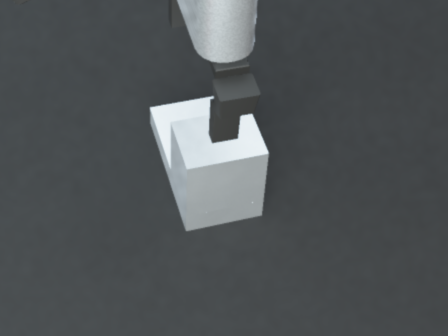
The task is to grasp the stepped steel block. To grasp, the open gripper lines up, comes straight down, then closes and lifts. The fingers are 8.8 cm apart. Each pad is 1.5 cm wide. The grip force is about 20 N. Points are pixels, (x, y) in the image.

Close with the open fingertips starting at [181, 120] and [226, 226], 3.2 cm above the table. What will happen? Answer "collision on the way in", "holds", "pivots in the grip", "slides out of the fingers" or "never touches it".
holds
